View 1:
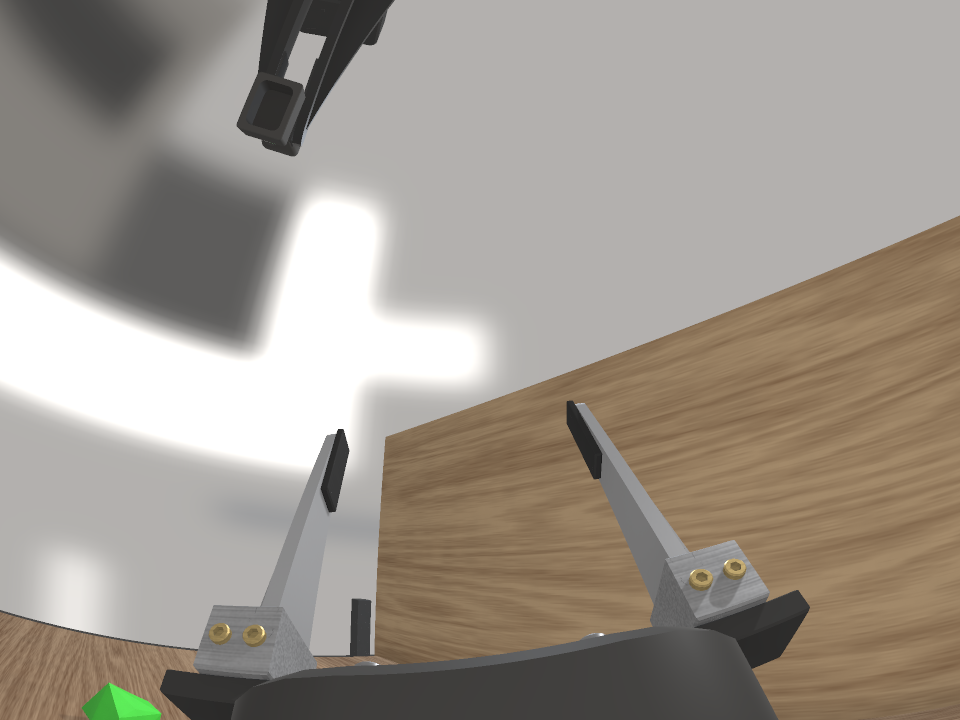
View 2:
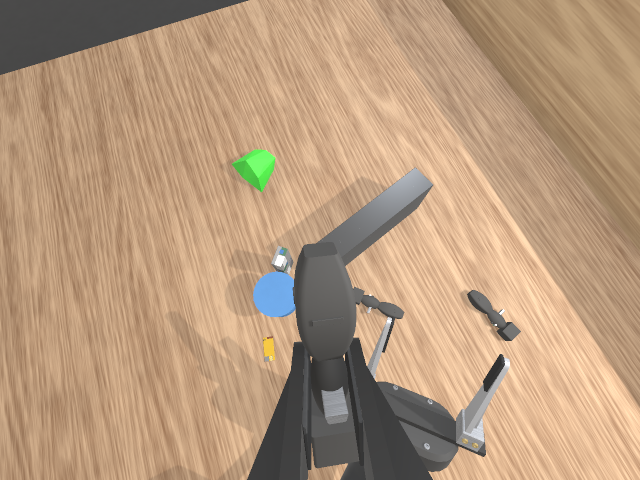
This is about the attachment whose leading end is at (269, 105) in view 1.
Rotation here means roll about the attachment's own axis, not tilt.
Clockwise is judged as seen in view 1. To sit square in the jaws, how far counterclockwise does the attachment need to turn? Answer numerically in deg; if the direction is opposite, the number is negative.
5

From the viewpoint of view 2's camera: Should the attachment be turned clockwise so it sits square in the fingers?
Yes

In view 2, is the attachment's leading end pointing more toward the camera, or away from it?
Away

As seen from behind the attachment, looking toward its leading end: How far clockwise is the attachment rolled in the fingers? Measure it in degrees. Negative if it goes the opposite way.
-5

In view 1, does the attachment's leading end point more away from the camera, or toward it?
Toward
